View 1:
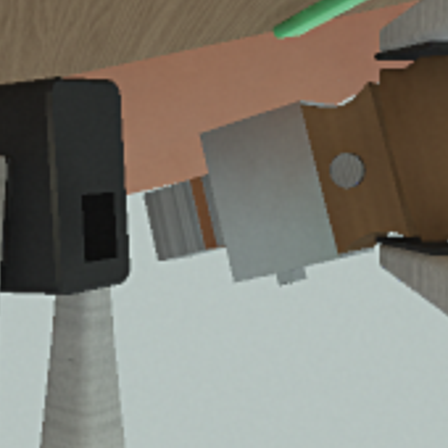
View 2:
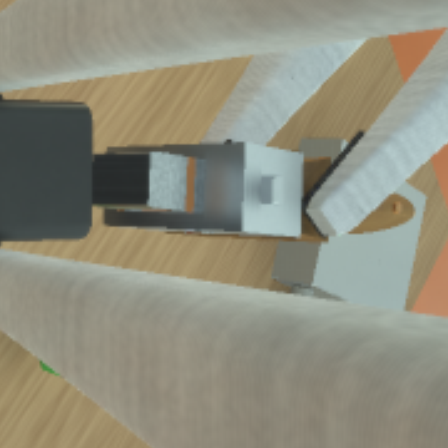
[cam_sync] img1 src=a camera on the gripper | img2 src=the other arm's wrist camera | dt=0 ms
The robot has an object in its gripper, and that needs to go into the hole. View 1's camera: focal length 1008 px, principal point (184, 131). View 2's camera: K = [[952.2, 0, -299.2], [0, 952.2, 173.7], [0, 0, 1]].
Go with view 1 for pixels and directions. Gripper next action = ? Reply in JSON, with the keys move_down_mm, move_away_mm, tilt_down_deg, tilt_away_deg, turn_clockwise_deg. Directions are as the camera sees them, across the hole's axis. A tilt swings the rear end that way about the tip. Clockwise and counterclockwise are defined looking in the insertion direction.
{"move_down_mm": -0.1, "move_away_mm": 0.0, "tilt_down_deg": 13, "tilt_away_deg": -4, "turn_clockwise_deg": -1}

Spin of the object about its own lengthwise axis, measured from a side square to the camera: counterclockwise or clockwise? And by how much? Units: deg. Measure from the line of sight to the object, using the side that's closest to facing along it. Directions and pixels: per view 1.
Clockwise, 5°
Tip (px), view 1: (163, 226)
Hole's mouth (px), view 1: (99, 226)
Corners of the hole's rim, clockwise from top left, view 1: (81, 194), (113, 191), (117, 257), (85, 263)
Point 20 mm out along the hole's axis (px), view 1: (210, 225)
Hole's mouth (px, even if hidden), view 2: (43, 179)
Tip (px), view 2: (116, 179)
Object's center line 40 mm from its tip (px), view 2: (272, 200)
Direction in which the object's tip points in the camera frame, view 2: [-0.84, -0.09, -0.54]
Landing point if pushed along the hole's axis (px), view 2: (43, 179)
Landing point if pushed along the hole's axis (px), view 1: (99, 227)
